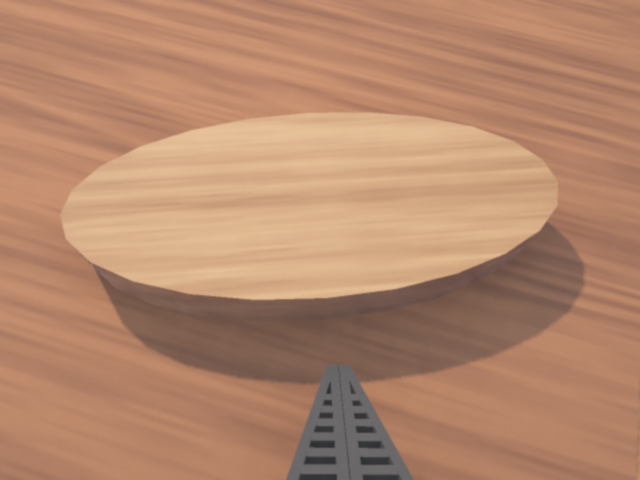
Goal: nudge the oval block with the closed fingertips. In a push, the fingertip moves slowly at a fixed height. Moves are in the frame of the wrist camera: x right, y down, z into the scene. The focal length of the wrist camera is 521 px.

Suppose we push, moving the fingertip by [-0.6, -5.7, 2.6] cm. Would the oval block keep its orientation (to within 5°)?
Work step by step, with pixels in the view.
The push goes from [337, 388] to [318, 213].
In the view, it goes mostly up.
The center of mass is at [315, 214].
The push's line passes through the center of mass.
Pushing up, through the center of mass, slides it with almost no turn.
Answer: Yes

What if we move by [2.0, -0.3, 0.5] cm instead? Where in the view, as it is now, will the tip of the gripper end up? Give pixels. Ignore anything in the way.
[397, 375]

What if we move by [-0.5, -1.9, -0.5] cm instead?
[320, 330]

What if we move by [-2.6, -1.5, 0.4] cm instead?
[255, 337]

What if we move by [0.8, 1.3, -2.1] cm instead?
[368, 455]
